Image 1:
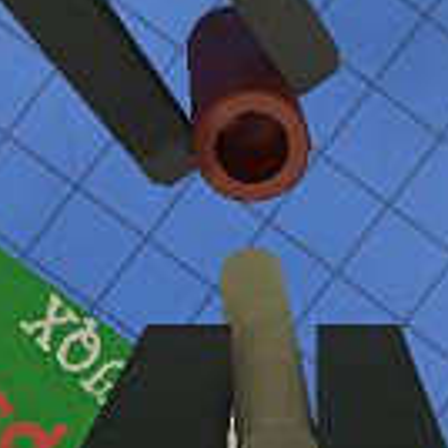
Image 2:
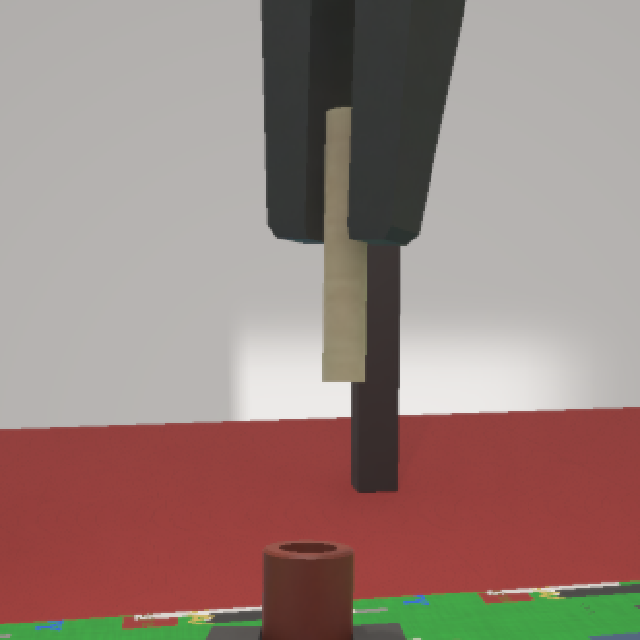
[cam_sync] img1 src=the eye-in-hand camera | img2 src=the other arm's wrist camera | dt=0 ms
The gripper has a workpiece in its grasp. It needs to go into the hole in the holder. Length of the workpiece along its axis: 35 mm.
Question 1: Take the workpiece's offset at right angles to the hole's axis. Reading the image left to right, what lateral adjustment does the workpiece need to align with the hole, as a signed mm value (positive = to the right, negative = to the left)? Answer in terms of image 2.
-4.3 mm
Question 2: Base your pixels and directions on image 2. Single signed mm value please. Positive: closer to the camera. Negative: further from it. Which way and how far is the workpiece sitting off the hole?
-4.0
